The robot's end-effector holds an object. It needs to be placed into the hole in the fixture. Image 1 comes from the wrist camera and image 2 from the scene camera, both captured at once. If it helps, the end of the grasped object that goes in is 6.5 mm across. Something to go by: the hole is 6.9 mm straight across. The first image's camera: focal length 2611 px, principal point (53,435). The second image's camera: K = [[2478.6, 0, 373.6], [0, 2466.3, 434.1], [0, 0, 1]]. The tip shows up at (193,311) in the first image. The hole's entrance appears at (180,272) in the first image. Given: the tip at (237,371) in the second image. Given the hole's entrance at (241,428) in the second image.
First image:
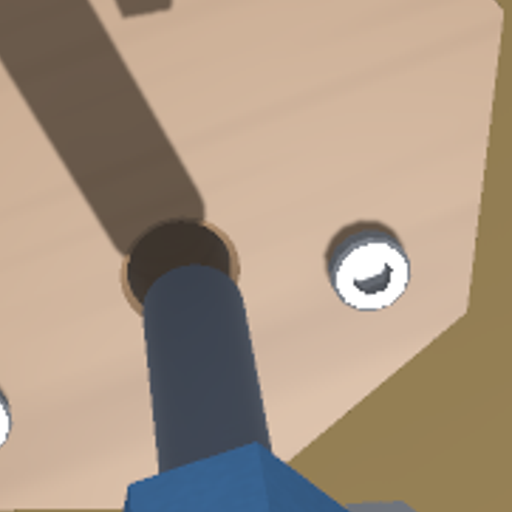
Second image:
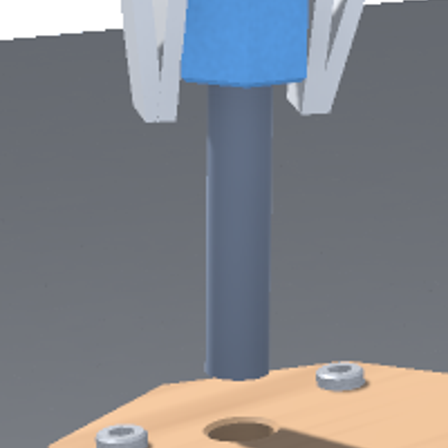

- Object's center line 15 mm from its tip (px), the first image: (209,420)
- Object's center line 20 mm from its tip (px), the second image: (239,180)
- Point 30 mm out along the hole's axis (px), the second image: (221,144)
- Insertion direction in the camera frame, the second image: [0.05, 0.94, 0.34]
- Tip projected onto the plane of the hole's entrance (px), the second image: (241,429)
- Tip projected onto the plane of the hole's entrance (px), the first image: (180,272)
